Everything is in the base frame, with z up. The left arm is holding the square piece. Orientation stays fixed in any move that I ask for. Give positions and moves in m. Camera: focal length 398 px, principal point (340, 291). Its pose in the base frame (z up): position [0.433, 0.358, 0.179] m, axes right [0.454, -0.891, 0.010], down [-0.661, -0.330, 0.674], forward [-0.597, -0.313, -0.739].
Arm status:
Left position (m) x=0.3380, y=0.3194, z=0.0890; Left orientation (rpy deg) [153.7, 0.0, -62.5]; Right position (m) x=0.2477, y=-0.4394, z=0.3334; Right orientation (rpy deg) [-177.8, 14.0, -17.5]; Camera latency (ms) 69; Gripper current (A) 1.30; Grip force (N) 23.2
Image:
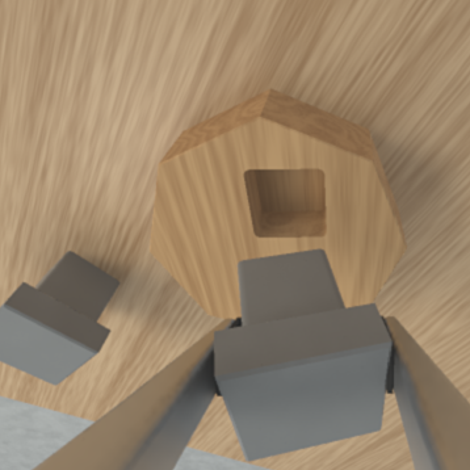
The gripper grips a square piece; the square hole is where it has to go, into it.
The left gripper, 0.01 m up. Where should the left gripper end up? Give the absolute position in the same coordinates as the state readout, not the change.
x=0.3380, y=0.3194, z=0.0990

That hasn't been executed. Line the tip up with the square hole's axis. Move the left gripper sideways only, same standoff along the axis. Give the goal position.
x=0.3513, y=0.3273, z=0.0890
